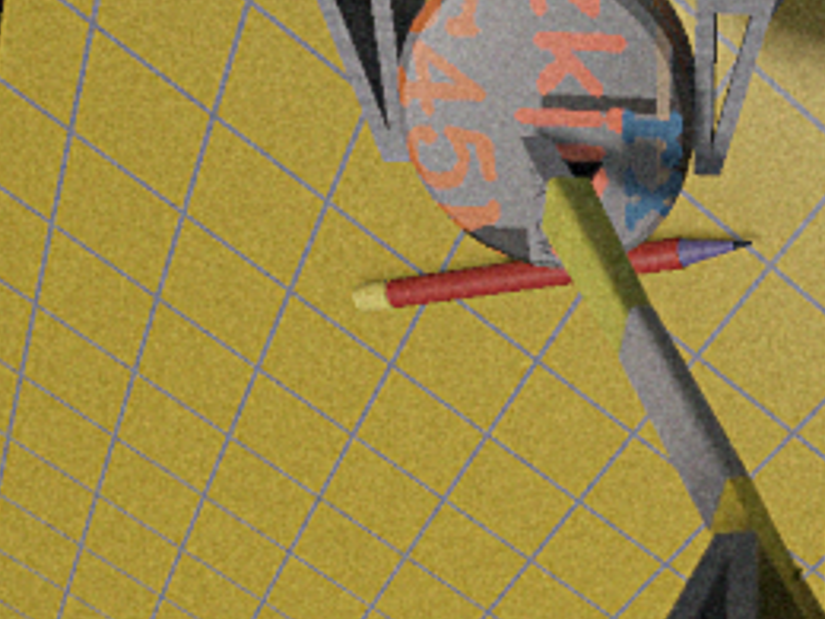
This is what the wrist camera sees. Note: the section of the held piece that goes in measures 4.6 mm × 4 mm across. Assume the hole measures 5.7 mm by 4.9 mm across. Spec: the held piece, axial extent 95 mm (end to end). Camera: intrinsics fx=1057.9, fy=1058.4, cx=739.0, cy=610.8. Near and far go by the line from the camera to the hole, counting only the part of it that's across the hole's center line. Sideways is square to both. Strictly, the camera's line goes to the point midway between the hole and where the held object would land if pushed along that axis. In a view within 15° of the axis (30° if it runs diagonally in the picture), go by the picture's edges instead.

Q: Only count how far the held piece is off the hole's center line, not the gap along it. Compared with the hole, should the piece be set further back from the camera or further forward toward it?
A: Further back
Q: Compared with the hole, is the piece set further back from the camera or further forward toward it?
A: Further forward
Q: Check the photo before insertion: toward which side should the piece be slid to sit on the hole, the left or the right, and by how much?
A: The right, 7.6 mm
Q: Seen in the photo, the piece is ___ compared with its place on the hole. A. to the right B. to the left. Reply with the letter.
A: B
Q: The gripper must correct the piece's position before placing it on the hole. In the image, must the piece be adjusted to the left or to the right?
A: To the right
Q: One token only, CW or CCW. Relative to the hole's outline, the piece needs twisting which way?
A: CCW
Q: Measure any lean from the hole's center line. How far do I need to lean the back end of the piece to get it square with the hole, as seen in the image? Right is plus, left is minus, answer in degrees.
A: -28°
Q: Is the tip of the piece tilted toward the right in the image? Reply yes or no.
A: no
